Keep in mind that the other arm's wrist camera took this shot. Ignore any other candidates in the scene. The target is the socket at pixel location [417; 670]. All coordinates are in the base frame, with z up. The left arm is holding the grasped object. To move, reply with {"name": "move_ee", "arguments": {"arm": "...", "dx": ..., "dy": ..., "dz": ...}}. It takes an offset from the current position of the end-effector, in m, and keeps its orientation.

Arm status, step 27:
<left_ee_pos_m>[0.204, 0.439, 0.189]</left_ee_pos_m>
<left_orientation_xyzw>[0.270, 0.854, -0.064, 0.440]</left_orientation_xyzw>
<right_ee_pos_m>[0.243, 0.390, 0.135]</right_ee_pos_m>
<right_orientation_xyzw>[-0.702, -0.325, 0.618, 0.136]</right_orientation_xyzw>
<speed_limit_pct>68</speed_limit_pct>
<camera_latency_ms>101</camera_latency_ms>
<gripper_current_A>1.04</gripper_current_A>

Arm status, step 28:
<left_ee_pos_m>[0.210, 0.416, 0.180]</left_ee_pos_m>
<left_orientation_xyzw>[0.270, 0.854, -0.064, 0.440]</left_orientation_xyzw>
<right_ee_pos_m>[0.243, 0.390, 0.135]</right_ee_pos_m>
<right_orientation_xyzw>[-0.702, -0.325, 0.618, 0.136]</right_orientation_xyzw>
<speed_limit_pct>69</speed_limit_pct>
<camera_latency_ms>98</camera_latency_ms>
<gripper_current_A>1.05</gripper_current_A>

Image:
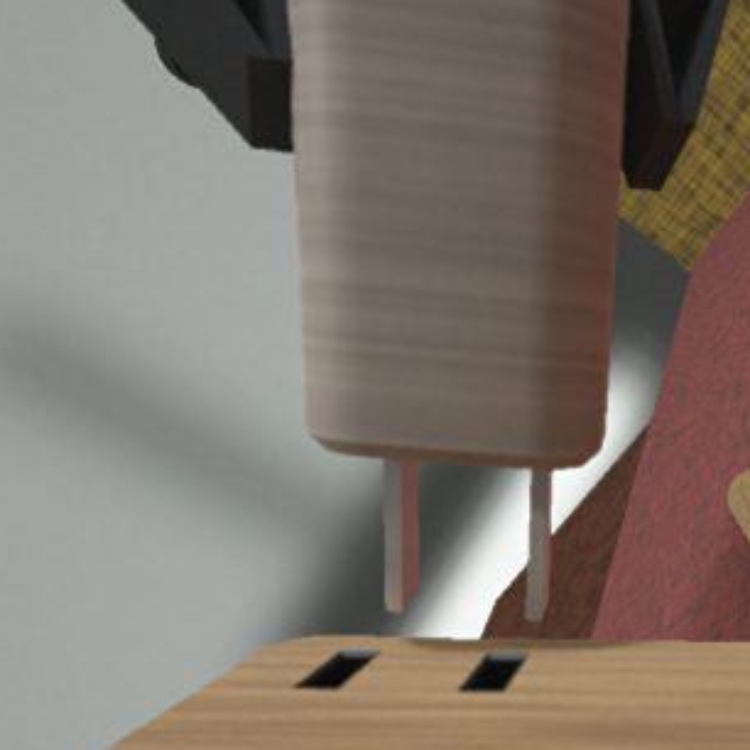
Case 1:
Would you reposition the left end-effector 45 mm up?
{"name": "move_ee", "arguments": {"arm": "left", "dx": 0.000, "dy": 0.000, "dz": 0.045}}
